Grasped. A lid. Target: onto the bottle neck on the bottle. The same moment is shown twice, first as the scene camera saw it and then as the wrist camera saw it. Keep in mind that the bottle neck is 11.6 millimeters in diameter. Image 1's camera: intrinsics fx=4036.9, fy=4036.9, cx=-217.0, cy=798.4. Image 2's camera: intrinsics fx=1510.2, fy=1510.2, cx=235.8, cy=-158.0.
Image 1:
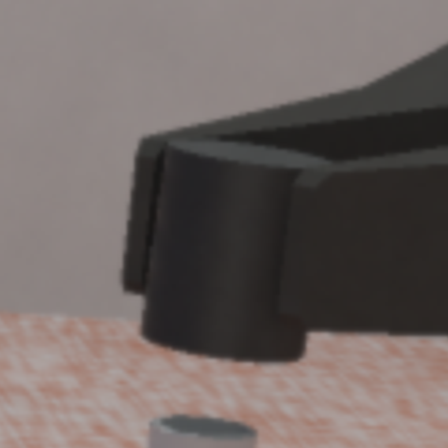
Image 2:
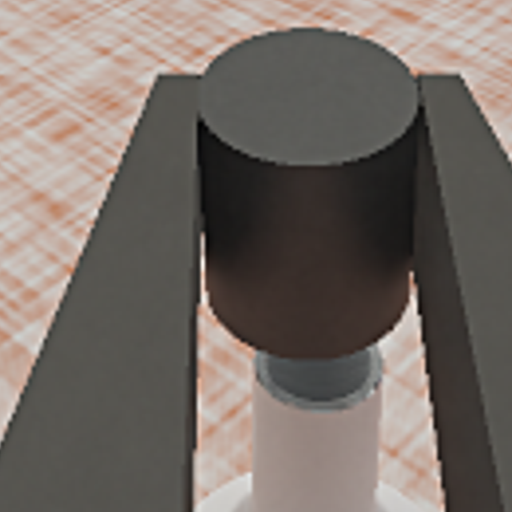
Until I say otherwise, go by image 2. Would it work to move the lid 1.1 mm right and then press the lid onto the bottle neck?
Not yet. Tilt the lid's top 2° to the far side, pivoting on its bottom. Then make that move, and guide it straight on.
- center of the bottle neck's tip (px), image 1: (203, 426)
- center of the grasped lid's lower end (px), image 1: (221, 346)
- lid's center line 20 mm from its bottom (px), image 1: (250, 157)
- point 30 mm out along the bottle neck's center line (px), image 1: (235, 143)
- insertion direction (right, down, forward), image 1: [-0.08, 0.95, 0.29]
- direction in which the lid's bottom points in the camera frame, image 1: [-0.12, 0.95, 0.28]
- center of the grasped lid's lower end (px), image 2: (307, 283)
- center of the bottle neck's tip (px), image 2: (318, 360)
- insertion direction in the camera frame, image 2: [0.00, 0.90, 0.44]
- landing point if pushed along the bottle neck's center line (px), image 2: (305, 360)
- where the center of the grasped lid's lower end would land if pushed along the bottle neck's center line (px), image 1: (212, 428)
